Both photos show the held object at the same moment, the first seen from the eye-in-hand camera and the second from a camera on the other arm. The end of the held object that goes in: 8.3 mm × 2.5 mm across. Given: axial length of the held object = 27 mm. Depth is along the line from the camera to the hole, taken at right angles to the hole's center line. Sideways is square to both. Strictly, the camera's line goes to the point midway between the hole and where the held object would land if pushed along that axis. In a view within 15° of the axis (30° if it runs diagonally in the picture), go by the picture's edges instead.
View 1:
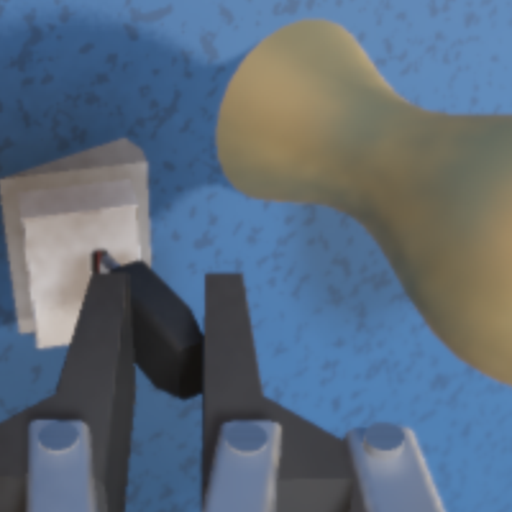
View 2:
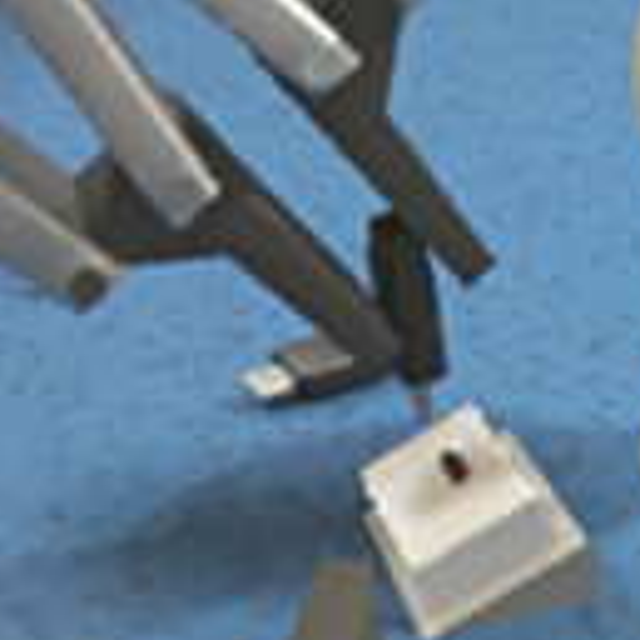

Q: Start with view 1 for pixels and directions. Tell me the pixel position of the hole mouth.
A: (100, 271)

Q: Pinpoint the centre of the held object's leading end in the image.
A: (107, 276)

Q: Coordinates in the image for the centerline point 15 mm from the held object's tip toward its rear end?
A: (151, 325)

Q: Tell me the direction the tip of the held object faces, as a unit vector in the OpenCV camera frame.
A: [-0.51, -0.47, 0.72]

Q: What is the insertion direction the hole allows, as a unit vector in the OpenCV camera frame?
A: [-0.22, -0.55, 0.81]

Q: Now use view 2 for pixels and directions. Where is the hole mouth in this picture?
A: (454, 467)

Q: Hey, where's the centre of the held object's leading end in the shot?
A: (423, 409)

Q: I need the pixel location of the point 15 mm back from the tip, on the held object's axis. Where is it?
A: (406, 310)

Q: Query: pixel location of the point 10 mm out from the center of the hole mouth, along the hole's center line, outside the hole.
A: (423, 413)

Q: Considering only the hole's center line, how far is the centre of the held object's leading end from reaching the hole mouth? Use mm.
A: 7.8 mm

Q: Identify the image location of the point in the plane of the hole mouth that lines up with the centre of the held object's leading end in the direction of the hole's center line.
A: (447, 450)

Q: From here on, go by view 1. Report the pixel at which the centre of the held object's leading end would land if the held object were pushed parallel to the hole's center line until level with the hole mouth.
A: (101, 249)

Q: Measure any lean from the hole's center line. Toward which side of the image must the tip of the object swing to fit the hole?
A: Right

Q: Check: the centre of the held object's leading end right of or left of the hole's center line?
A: right

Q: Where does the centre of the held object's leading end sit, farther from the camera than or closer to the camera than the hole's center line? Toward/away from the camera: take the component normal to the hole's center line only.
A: closer

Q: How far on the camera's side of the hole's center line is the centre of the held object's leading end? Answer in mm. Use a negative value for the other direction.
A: 4.2

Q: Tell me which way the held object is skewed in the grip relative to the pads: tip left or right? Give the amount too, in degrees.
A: 31 degrees left
